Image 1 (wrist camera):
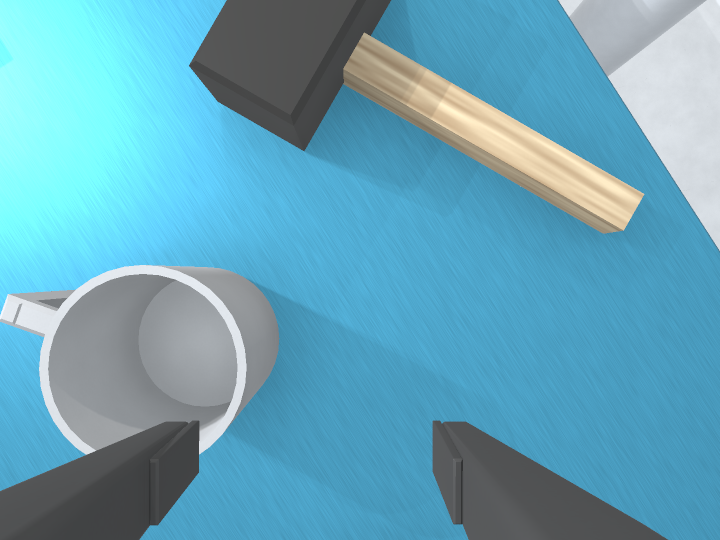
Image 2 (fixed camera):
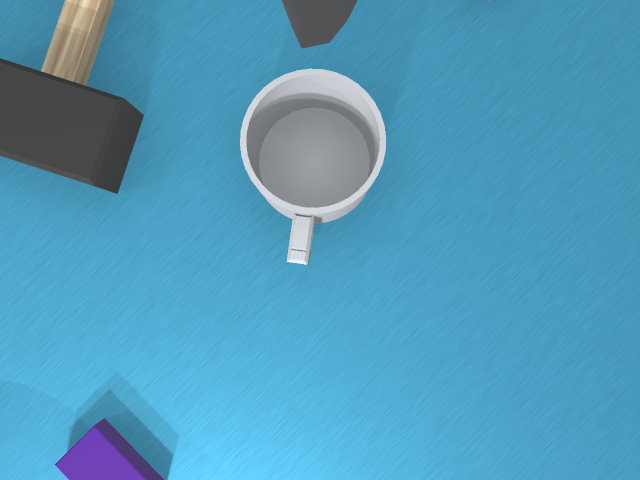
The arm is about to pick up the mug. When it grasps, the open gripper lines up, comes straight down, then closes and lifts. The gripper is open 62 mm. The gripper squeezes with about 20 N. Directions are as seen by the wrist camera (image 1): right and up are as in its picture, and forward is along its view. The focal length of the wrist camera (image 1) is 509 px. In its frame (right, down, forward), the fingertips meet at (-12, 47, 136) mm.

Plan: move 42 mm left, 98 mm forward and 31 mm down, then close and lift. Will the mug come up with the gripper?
No.

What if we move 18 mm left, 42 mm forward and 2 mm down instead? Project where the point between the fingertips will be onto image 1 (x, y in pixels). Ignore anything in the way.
(276, 410)
